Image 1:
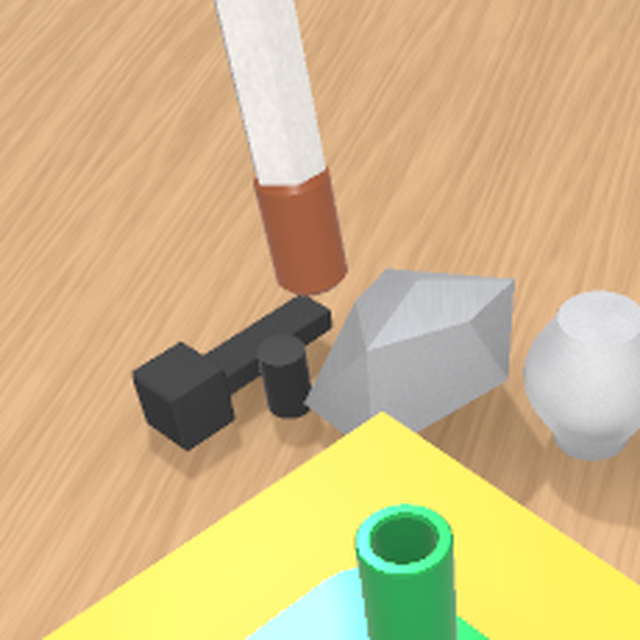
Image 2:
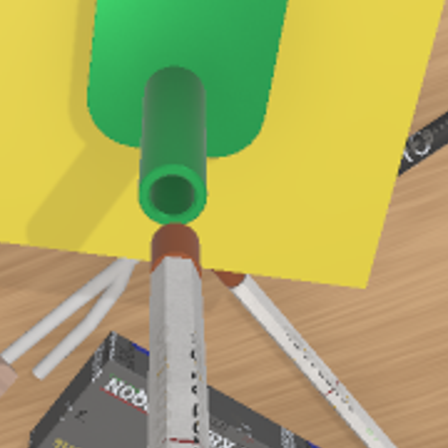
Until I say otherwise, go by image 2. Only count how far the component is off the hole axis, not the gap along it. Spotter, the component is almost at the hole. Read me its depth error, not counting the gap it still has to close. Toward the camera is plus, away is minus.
+12.1 mm
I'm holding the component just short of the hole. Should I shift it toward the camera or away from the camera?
I should shift it away from the camera.
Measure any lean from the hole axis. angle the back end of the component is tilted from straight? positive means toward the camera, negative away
+5.9°
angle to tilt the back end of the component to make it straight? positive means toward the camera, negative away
-5.9°
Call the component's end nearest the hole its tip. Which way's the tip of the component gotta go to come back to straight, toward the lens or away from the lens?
Toward
